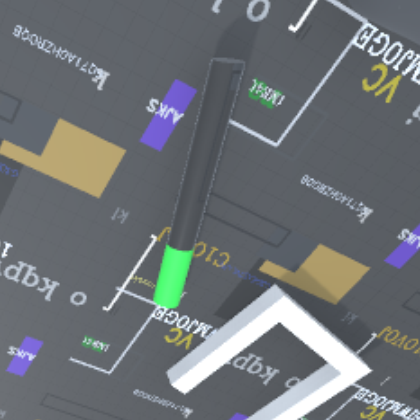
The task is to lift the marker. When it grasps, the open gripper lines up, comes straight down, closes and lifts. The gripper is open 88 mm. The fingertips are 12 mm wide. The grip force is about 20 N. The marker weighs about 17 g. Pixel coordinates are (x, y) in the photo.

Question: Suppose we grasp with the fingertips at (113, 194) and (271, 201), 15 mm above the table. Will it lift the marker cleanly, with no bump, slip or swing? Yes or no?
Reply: No
